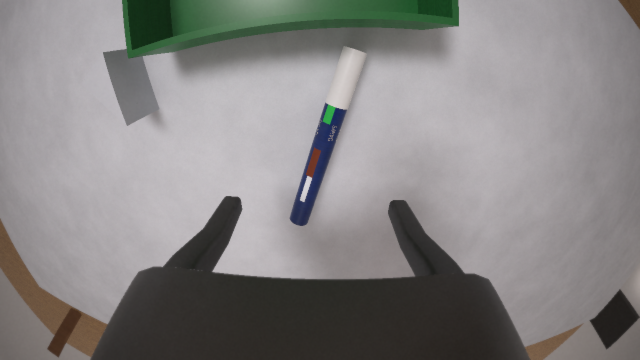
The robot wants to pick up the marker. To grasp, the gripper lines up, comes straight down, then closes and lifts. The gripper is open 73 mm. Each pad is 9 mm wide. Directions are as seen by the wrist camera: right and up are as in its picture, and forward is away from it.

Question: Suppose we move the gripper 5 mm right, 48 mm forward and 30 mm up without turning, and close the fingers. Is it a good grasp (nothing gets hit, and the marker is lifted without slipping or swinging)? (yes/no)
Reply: no
